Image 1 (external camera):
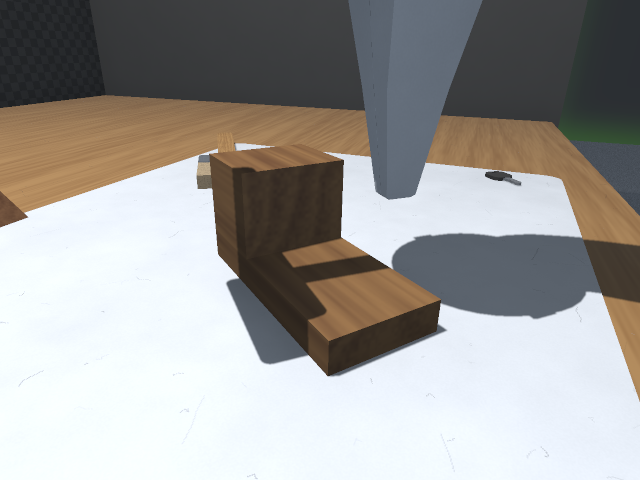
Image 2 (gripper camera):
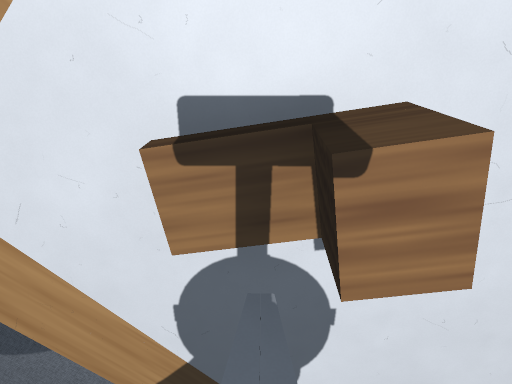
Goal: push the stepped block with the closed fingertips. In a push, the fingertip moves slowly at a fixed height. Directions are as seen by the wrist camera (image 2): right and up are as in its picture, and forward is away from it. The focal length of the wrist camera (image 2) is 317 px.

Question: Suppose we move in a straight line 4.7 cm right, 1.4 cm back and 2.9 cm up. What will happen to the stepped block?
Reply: It slides, and turns counterclockwise by about 20° (seen from above).
